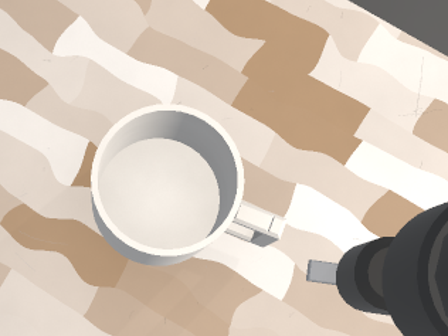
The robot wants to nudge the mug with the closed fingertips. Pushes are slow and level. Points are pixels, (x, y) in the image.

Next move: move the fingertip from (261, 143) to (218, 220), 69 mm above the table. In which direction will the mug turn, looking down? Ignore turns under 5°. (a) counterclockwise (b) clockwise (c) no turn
b
